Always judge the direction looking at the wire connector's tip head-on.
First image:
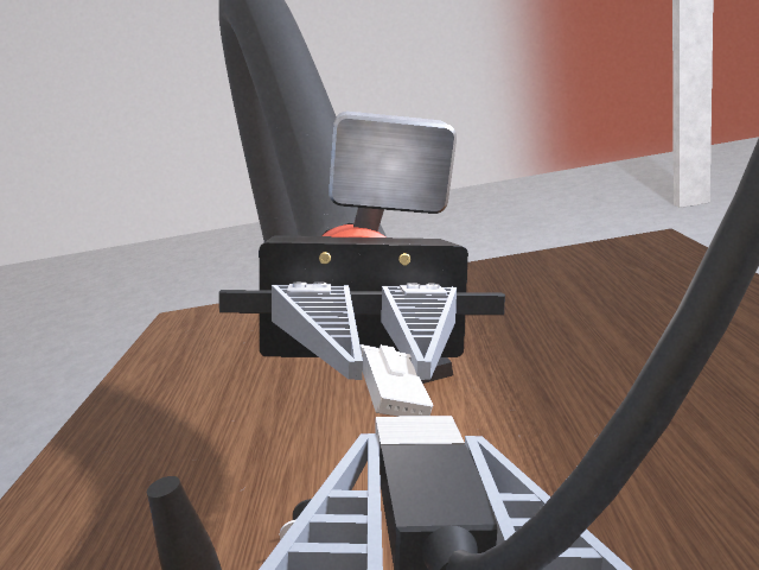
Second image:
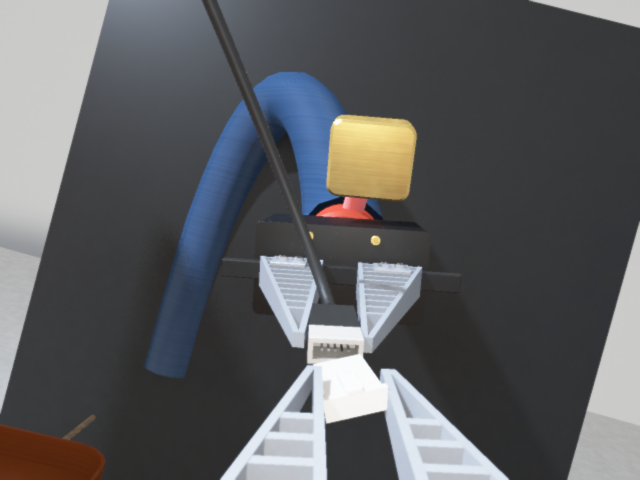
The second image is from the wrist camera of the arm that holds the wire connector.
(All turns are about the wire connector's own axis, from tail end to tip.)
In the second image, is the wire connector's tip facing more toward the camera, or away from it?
away

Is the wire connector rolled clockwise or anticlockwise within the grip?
clockwise
